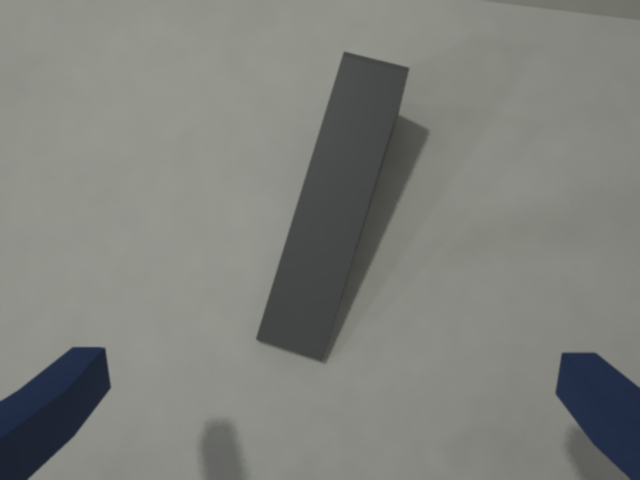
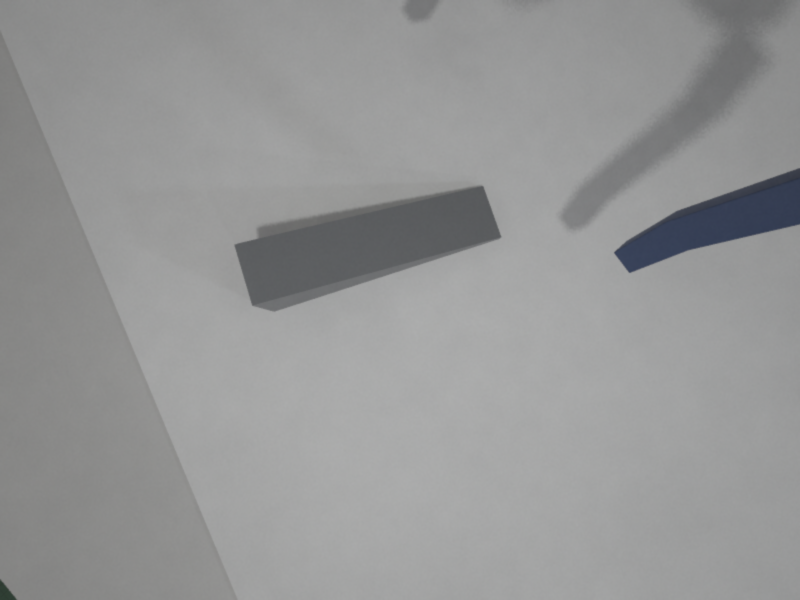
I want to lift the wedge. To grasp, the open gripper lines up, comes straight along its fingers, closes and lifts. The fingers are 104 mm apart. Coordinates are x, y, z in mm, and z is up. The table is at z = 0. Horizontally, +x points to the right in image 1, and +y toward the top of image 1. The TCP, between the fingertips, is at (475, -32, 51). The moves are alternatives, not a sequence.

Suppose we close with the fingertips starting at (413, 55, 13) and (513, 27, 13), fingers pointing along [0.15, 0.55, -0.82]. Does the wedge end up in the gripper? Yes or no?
Yes

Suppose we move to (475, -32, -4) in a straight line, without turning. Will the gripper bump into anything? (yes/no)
yes

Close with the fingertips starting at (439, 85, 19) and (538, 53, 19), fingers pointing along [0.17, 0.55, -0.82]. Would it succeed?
Yes.

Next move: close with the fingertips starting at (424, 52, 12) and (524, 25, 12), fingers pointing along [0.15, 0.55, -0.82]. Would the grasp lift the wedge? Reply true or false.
true

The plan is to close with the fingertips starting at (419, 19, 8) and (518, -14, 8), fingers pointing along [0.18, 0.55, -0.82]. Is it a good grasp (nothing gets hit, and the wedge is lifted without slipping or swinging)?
Yes.

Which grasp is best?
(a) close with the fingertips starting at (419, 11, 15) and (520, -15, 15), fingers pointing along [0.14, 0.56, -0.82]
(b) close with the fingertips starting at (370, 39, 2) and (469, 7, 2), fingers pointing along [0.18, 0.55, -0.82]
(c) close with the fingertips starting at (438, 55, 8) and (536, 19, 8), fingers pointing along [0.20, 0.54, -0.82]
(c)
